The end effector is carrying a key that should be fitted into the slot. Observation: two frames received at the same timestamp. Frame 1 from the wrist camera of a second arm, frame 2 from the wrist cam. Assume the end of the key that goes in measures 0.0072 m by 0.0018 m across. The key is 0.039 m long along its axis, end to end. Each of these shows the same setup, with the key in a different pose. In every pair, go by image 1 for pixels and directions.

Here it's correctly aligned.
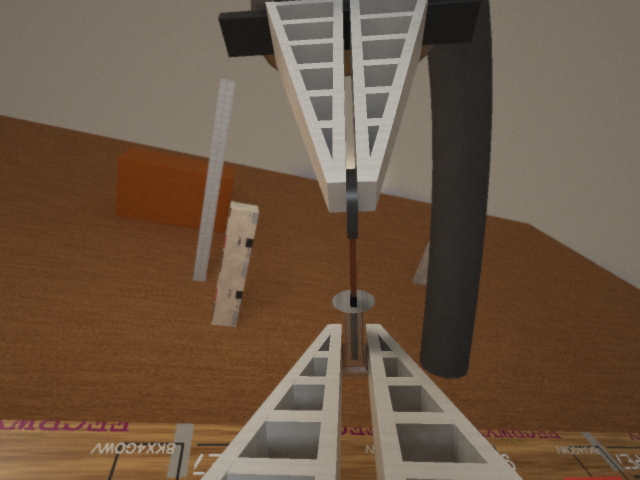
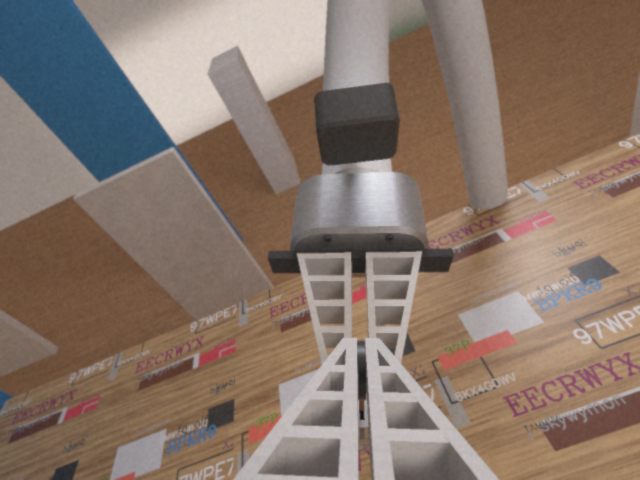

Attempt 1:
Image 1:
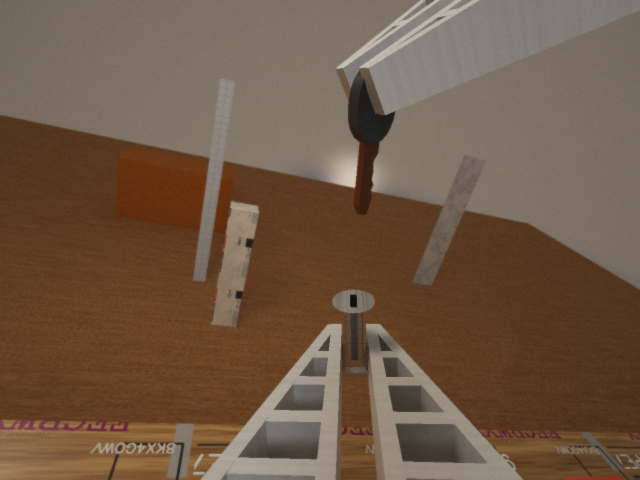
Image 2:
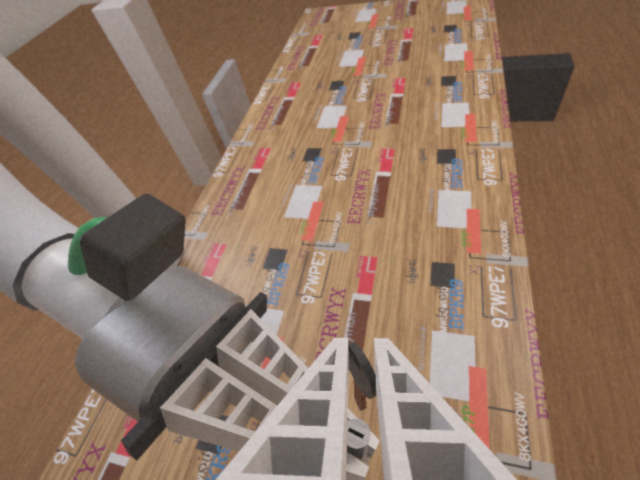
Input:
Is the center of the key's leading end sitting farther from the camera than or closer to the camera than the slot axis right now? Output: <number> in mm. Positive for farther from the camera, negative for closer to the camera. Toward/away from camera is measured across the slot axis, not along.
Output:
+2.8
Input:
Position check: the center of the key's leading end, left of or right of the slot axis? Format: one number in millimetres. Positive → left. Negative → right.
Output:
-2.8
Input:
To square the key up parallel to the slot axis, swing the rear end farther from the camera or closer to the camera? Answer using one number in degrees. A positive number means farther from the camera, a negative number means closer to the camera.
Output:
-1
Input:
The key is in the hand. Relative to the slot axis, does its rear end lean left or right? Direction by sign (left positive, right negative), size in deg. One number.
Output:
-6
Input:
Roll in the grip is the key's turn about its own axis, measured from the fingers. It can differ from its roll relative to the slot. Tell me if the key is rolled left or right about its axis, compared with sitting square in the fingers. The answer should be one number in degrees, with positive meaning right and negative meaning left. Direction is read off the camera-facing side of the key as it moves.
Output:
+30
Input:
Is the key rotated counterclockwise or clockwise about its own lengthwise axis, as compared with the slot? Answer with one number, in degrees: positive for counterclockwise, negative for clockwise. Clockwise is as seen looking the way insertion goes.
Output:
-35
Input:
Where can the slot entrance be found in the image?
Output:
[353, 300]
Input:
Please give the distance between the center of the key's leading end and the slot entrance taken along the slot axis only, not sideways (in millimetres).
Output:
27.4 mm

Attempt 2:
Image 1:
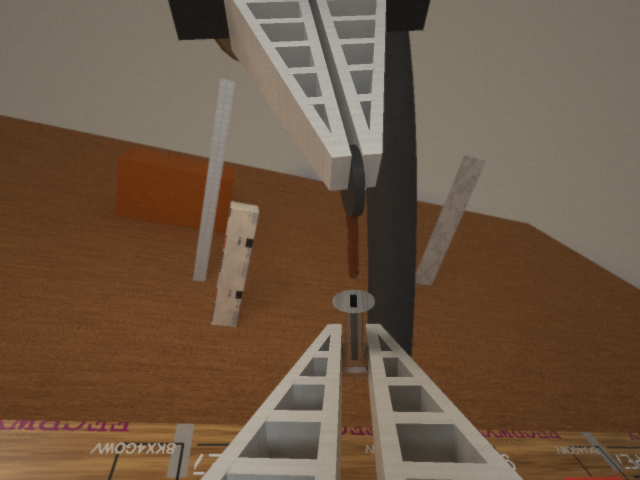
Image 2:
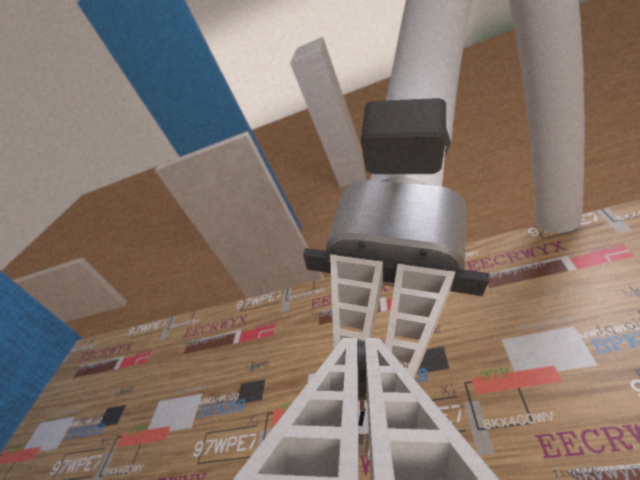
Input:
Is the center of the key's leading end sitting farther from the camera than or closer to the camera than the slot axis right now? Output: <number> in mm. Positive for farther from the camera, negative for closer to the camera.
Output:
0.0
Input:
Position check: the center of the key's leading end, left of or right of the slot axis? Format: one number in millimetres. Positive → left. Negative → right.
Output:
0.0
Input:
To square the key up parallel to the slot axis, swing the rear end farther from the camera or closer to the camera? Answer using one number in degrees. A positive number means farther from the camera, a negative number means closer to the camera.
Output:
0
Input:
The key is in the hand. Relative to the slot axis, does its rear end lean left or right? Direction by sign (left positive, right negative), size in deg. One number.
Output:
0
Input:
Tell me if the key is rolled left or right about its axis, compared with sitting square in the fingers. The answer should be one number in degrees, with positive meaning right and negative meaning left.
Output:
0
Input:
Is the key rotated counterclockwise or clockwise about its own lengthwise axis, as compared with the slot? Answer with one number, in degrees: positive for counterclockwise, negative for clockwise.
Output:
+12
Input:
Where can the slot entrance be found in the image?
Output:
[353, 300]
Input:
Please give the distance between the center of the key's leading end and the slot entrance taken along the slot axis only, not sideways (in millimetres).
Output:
8.5 mm
